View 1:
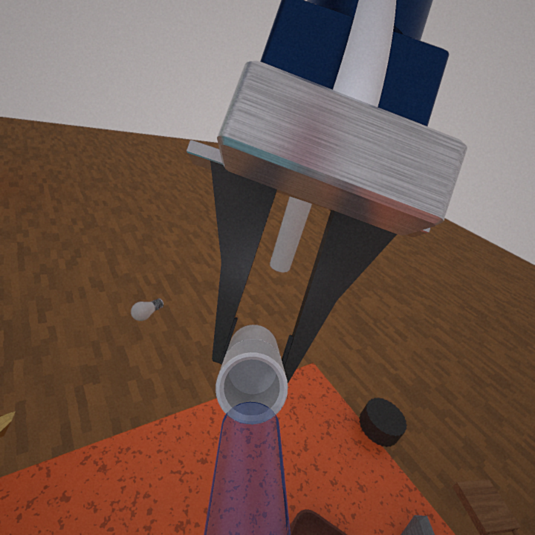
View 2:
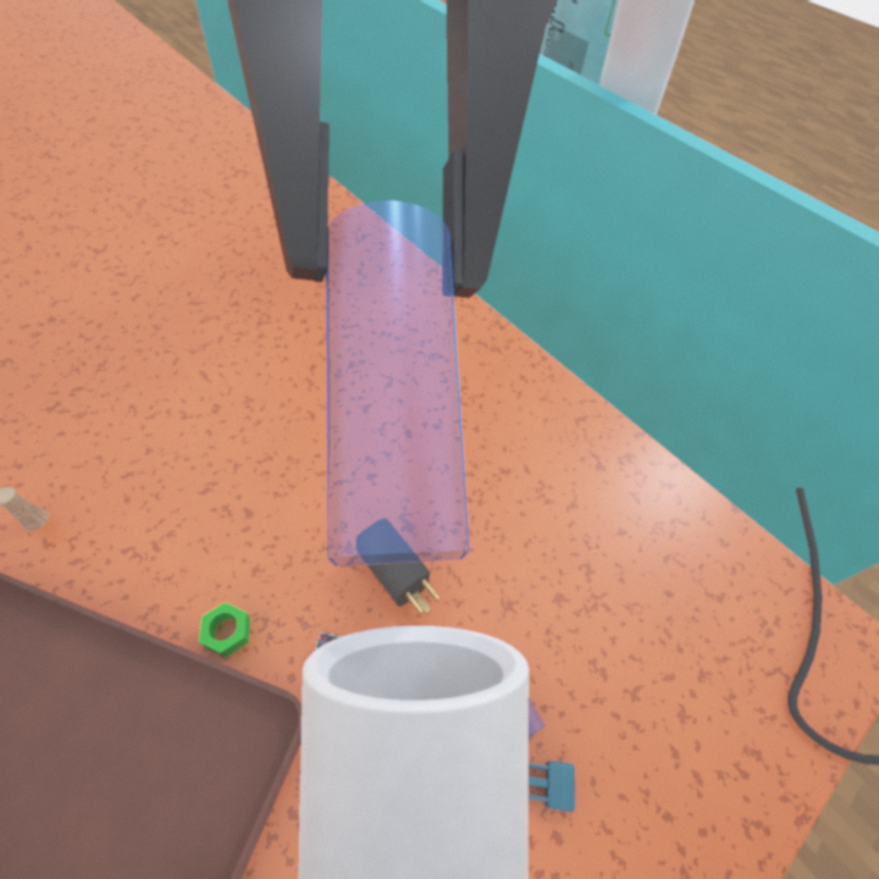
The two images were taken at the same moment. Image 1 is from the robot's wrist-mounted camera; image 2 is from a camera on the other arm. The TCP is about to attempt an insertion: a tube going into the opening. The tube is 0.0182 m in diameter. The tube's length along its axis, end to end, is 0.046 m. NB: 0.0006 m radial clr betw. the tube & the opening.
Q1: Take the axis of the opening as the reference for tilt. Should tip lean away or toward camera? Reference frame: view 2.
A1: away

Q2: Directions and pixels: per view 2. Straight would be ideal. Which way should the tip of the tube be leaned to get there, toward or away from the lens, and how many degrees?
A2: Away from the lens, 10°

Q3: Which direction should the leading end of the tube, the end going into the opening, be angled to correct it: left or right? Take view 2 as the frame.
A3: left

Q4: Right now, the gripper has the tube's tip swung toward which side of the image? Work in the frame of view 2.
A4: Right

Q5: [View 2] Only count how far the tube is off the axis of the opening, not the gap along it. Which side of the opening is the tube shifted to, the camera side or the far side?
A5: The far side, 8 mm.

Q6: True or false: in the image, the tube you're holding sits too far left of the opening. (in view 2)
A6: True

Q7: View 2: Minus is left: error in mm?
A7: -2 mm
